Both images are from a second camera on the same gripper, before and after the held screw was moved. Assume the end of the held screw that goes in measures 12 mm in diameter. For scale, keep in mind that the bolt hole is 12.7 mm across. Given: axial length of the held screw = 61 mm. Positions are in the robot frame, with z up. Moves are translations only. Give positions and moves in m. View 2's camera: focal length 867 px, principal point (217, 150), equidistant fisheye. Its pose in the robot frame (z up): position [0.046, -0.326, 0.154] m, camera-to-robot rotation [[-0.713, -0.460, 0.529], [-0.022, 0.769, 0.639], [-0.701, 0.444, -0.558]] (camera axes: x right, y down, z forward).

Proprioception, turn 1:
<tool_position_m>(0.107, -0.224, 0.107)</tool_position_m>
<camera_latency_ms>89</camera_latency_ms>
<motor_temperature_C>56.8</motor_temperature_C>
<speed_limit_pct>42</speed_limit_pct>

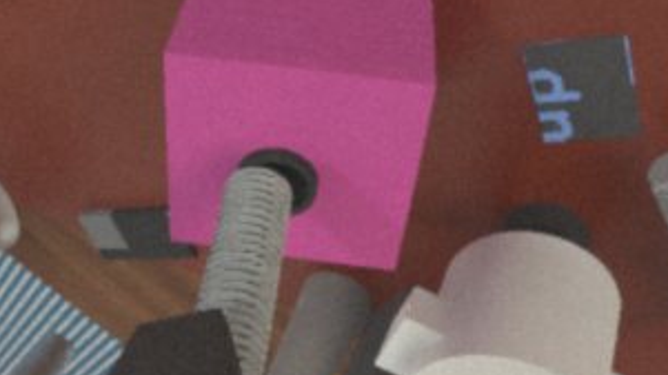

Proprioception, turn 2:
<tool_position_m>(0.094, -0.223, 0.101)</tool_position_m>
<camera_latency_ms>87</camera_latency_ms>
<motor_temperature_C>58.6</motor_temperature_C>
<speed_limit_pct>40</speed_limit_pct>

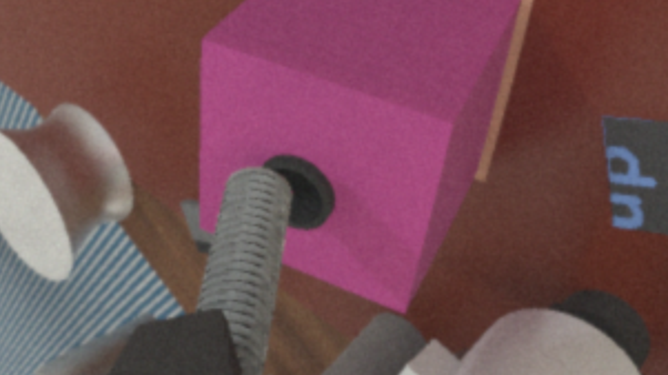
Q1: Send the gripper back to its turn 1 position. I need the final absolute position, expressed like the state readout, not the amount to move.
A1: (0.107, -0.224, 0.107)

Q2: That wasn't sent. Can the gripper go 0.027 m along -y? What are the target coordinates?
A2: (0.094, -0.250, 0.101)
